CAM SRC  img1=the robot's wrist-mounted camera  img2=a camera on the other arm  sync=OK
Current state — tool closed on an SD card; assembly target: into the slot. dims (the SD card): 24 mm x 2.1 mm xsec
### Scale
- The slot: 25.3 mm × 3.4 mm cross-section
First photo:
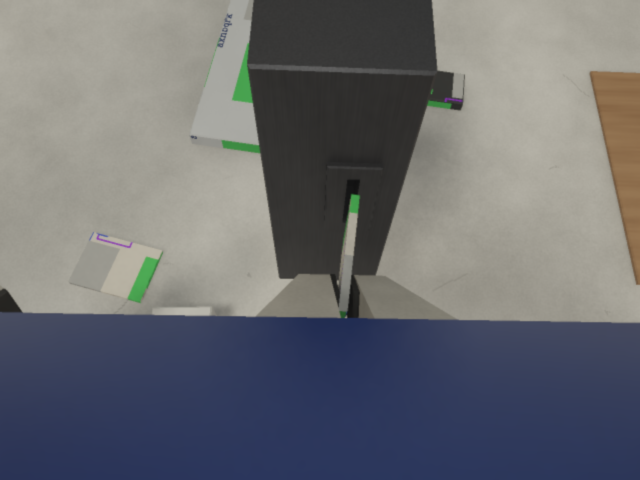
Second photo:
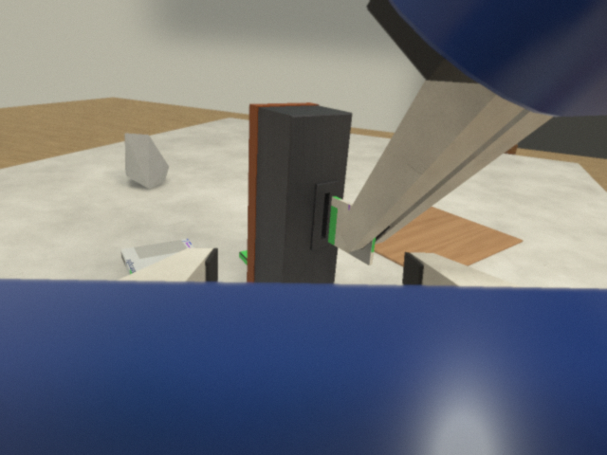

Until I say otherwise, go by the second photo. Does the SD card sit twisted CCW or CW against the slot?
It sits twisted 2° CW.
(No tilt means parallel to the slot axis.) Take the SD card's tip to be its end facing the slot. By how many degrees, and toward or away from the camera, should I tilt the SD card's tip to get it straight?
6 degrees, toward the camera.
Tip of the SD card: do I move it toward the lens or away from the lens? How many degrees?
Toward the lens, 6°
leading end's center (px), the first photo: (351, 217)
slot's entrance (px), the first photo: (350, 202)
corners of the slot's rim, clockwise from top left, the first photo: (347, 179), (360, 179), (353, 223), (342, 222)
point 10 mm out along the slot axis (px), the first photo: (350, 235)
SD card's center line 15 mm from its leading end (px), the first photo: (345, 266)
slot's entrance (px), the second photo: (325, 216)
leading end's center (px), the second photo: (331, 219)
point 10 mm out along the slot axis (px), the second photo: (338, 222)
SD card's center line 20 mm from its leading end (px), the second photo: (356, 232)
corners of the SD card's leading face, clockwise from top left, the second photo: (331, 196), (335, 196), (331, 241), (327, 241)
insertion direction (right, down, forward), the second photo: [-0.62, -0.34, 0.71]
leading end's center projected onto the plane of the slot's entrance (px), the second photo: (325, 216)
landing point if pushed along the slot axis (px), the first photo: (351, 202)
